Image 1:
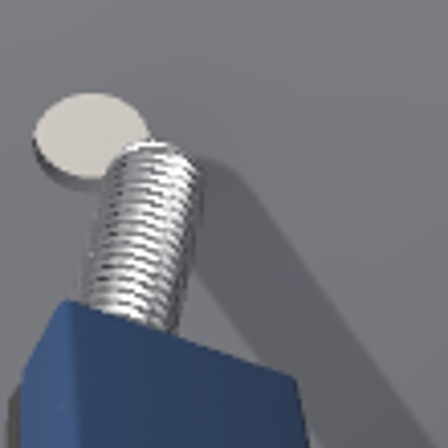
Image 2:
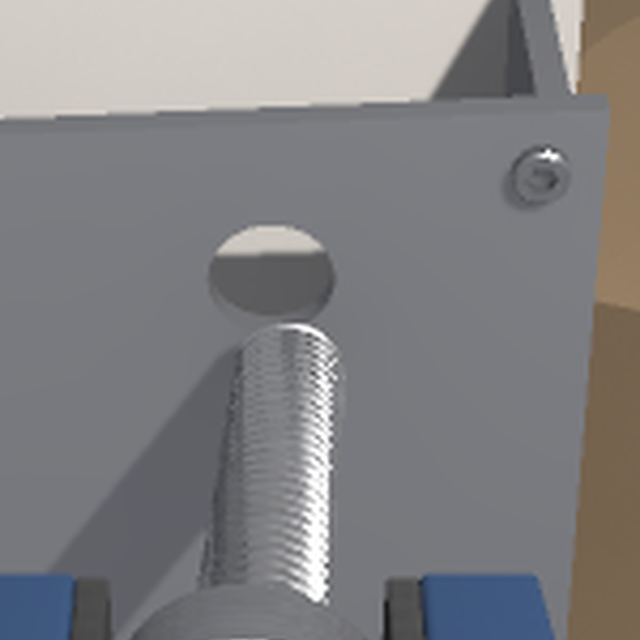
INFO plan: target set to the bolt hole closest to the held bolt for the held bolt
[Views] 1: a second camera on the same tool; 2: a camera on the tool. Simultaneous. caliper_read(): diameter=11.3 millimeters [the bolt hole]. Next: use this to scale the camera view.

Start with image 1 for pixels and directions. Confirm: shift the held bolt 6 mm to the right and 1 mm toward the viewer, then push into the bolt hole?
Not yet. That move goes the wrong way. Tilt the held bolt's rear end 10° to the right, pivoting on its tip. Move the held bolt 6 mm to the left and 1 mm toward the viewer. Then push it straight in.
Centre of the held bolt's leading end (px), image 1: x=157, y=181
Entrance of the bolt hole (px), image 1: x=91, y=144
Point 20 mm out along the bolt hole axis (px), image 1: x=91, y=269
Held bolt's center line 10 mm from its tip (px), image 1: x=141, y=243
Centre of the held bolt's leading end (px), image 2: x=290, y=370
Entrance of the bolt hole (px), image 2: x=271, y=280
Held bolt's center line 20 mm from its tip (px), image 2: x=276, y=483
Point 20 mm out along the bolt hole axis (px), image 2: x=272, y=418
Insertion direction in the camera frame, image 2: [0.00, -0.70, 0.71]
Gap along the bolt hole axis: 5 mm
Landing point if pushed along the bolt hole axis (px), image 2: x=289, y=337
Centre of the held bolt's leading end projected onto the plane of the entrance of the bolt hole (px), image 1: x=155, y=152
